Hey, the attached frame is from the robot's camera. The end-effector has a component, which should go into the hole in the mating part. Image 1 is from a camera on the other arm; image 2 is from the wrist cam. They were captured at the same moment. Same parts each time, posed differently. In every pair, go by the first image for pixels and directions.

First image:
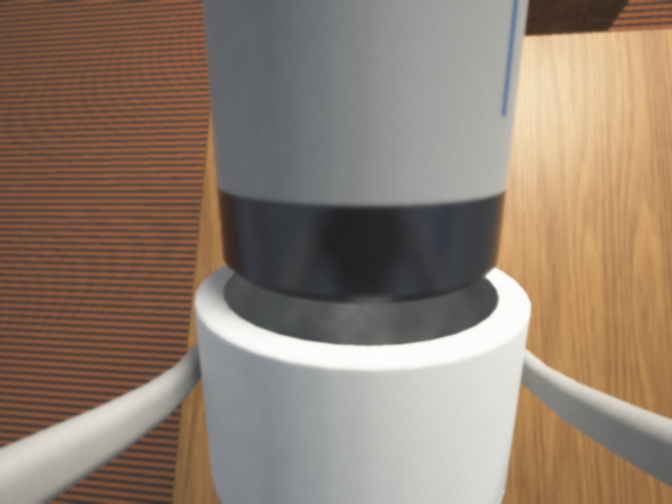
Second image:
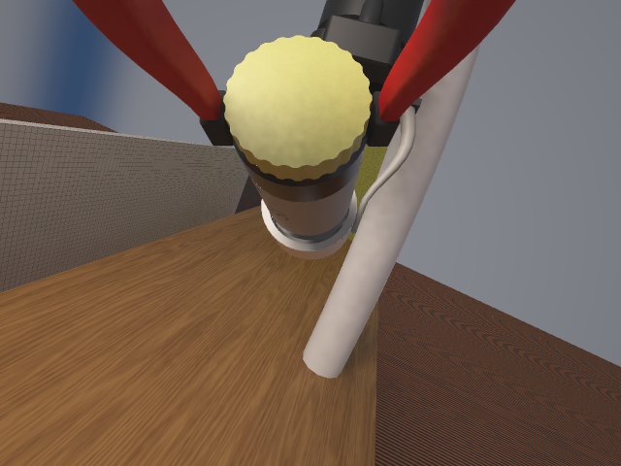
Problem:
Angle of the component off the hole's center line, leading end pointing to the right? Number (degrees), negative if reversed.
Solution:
0
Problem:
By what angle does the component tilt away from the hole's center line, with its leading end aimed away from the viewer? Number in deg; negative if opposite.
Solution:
0
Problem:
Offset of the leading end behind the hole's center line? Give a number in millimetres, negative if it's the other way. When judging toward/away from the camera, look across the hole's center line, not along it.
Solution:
0
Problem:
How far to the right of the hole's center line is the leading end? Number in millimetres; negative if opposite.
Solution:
0
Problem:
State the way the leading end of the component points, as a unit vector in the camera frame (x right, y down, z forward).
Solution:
[0.00, 0.96, 0.28]

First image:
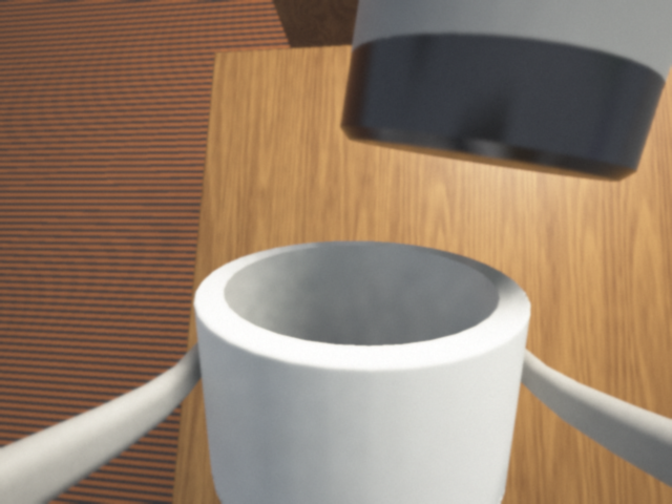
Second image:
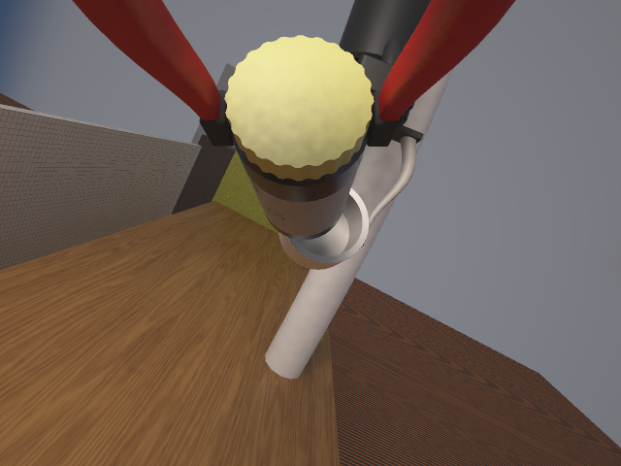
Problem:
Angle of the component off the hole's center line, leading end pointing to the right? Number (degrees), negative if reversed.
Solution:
-8
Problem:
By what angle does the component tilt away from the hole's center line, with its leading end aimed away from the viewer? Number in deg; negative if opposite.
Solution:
-5
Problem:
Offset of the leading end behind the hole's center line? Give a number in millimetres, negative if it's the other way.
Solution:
6
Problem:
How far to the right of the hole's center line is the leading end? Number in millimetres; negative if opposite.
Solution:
22
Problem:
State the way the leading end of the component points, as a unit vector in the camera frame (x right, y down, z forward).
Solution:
[-0.16, 0.96, 0.23]

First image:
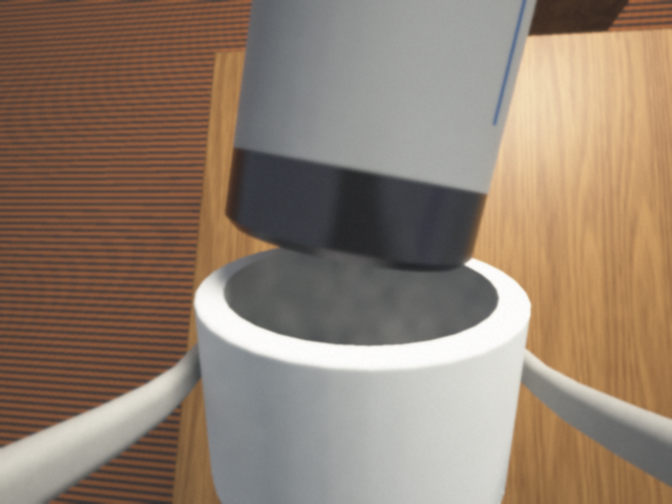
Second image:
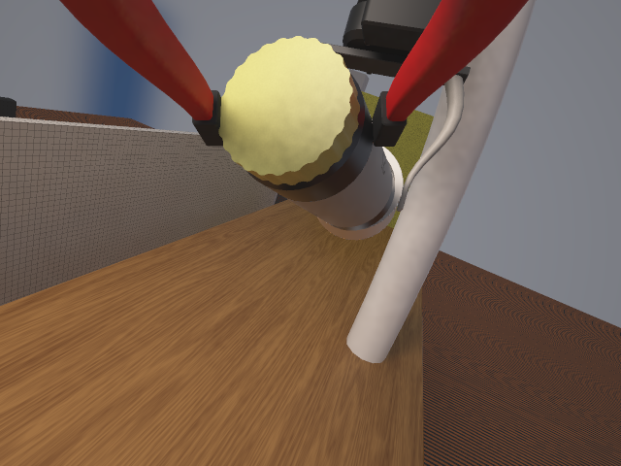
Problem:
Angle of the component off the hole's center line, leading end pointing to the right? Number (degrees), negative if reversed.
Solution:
-10
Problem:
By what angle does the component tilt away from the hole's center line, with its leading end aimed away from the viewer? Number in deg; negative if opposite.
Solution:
-6
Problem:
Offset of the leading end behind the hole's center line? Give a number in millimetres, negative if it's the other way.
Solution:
8
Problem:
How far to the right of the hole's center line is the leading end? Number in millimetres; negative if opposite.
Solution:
-3
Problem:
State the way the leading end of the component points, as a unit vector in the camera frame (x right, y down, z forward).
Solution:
[-0.18, 0.97, 0.19]

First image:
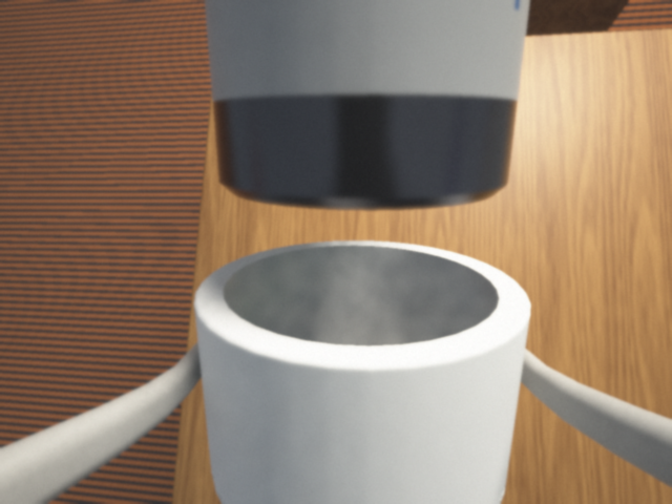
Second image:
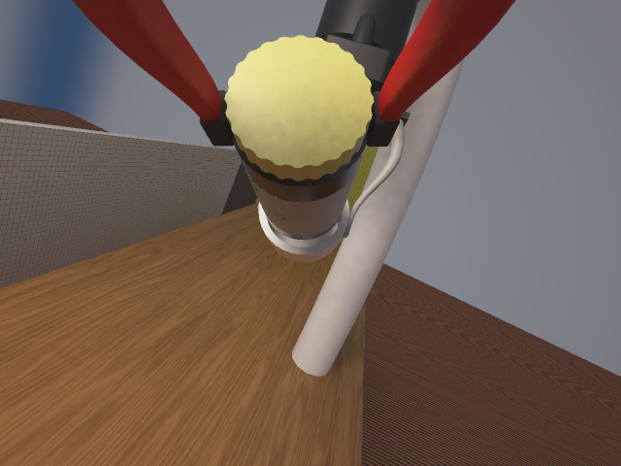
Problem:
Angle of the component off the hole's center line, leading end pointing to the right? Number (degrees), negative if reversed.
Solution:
0
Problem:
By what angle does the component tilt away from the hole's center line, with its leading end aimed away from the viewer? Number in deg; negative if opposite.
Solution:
0
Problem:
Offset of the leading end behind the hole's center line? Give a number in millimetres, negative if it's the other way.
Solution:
0
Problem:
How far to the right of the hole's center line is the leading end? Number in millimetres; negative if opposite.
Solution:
0
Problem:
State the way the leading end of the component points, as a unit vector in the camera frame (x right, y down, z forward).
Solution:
[0.00, 0.96, 0.28]

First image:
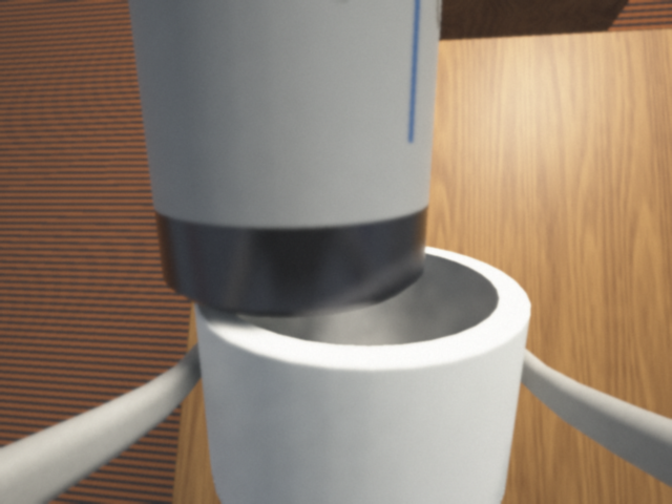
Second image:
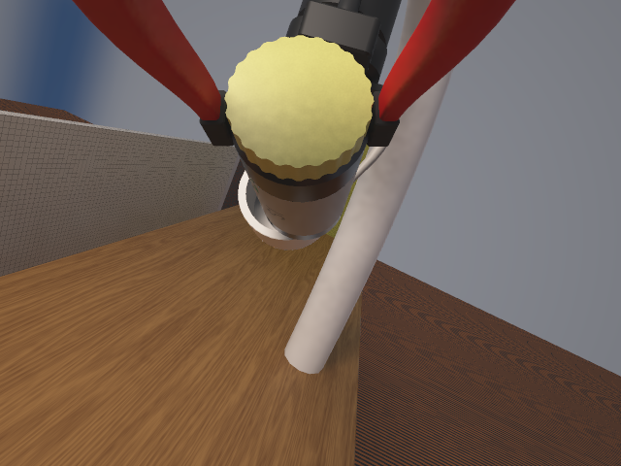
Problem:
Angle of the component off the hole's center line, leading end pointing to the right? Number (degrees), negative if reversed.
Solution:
0
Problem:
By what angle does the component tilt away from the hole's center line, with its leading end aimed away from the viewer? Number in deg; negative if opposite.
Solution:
0
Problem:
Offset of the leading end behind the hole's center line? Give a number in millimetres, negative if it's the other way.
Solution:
3
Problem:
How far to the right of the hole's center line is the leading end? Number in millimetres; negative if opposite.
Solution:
-14
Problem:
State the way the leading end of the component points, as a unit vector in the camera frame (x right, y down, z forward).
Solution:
[0.00, 0.96, 0.28]
